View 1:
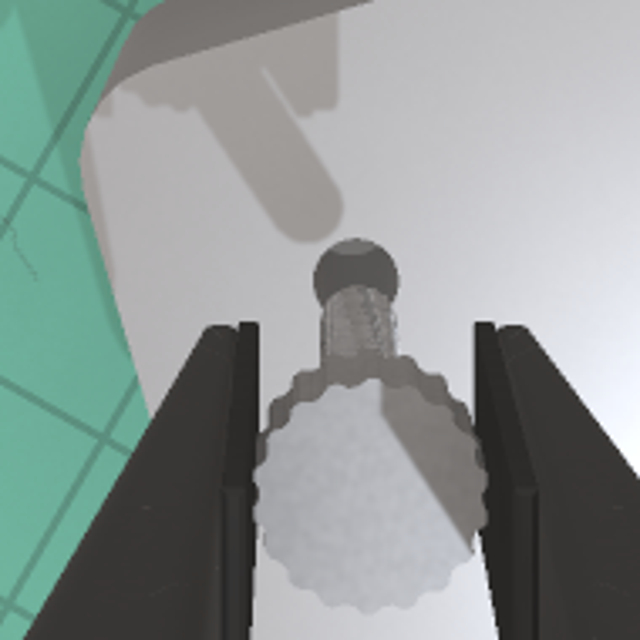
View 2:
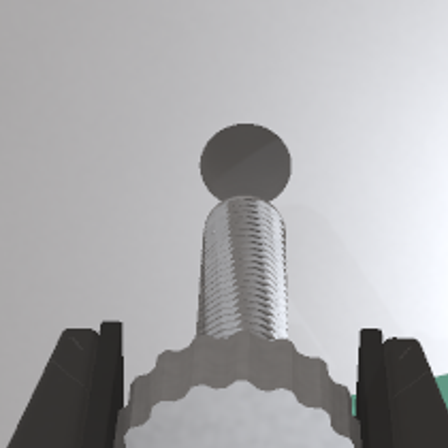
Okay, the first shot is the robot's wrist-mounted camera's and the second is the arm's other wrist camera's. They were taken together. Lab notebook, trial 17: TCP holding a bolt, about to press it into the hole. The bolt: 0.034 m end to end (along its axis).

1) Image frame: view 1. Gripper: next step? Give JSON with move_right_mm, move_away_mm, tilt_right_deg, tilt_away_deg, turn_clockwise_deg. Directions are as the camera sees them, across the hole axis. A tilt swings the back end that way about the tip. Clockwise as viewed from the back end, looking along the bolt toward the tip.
{"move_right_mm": 0.1, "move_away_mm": 0.1, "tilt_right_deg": 0, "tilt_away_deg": 0, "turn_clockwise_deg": 0}
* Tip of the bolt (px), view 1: (358, 323)
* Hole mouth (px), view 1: (355, 281)
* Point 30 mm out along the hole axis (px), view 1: (364, 409)
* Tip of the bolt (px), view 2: (244, 231)
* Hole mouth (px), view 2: (245, 166)
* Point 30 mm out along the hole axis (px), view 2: (240, 358)
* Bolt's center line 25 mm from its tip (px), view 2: (239, 409)
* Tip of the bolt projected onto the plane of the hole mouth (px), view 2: (246, 167)
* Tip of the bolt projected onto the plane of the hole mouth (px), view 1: (355, 280)
